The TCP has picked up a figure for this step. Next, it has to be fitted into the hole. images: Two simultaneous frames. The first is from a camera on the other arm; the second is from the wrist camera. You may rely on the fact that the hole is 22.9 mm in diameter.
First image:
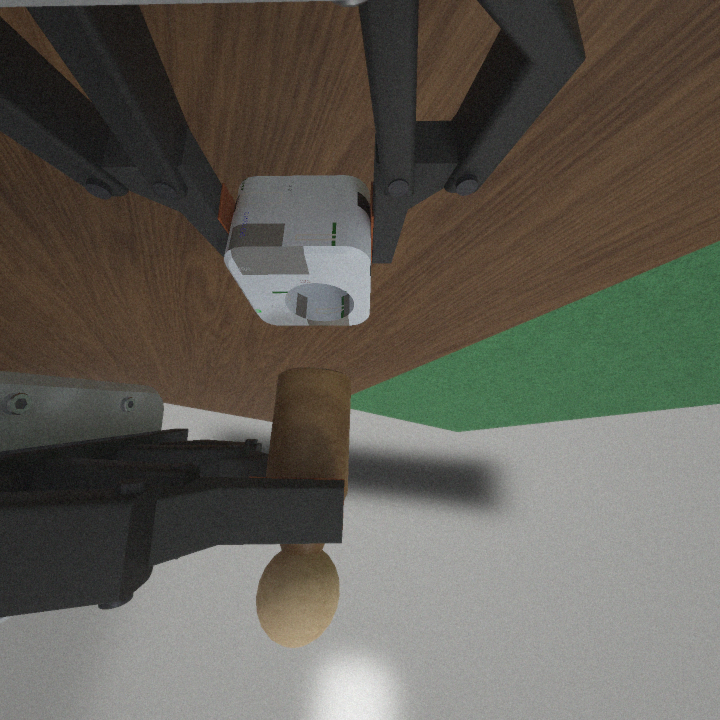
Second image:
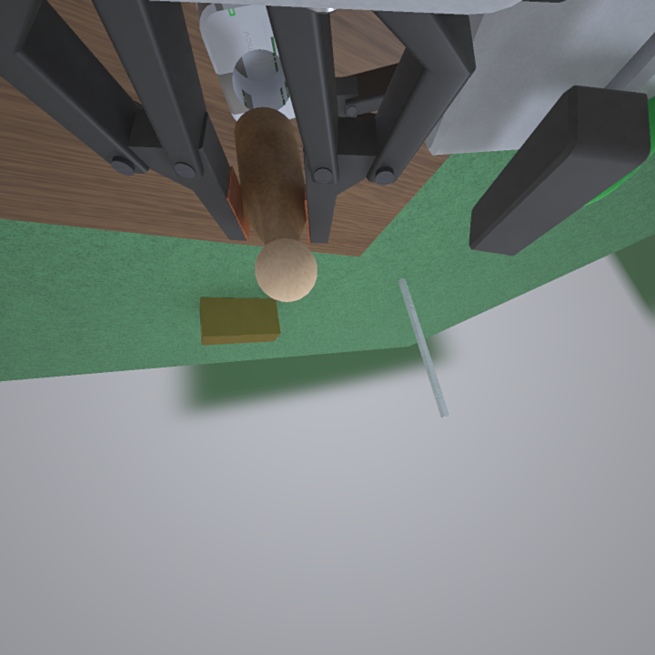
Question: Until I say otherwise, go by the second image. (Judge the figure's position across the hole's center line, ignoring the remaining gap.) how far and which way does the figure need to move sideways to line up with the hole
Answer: 2.9 mm right

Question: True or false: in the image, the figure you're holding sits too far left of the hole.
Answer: True

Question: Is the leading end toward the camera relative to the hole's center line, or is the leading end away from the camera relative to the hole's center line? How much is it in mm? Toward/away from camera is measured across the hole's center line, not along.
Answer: Toward, 0.3 mm

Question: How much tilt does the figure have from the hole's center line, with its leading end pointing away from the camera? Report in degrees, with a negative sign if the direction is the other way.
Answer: +1

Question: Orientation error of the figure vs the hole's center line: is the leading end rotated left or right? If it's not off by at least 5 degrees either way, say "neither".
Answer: neither

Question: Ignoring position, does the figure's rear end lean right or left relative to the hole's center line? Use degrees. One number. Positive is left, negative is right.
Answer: +2

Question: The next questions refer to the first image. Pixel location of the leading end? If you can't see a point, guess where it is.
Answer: x=315, y=378

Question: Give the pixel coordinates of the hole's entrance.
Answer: x=319, y=304

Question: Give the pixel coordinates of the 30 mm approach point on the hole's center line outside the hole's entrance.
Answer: x=314, y=391

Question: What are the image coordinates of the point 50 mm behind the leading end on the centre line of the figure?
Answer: x=300, y=568

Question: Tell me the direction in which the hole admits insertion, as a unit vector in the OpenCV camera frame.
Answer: [0.00, -0.93, 0.38]

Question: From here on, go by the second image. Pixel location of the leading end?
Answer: x=265, y=136

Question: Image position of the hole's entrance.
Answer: x=263, y=84

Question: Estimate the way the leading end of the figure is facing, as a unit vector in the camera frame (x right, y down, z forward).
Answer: [-0.18, -0.96, 0.23]

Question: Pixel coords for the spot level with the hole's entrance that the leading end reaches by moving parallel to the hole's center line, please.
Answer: x=255, y=84

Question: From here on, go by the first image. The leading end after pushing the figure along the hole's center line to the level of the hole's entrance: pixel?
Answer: x=319, y=308

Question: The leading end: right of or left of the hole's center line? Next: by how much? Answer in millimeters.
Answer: 0.0 mm
